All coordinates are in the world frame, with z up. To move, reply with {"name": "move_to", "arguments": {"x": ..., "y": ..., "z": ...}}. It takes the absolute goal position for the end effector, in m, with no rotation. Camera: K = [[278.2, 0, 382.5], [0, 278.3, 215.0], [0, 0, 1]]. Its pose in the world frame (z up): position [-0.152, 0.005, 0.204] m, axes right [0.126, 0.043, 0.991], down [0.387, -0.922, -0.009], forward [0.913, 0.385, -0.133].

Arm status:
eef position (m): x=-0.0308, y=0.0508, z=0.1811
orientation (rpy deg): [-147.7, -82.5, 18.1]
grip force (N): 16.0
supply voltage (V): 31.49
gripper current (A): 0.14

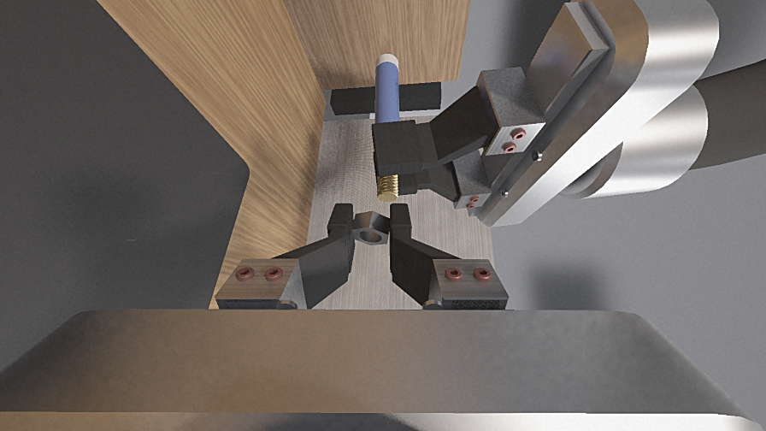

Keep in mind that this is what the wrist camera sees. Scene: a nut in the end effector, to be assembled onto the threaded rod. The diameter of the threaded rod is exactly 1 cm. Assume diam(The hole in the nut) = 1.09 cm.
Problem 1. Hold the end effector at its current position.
{"name": "move_to", "arguments": {"x": -0.0308, "y": 0.0508, "z": 0.1811}}

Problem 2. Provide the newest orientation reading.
[-147.7, -82.5, 18.1]

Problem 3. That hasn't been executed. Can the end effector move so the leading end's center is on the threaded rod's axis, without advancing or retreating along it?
{"name": "move_to", "arguments": {"x": -0.0361, "y": 0.0511, "z": 0.1885}}
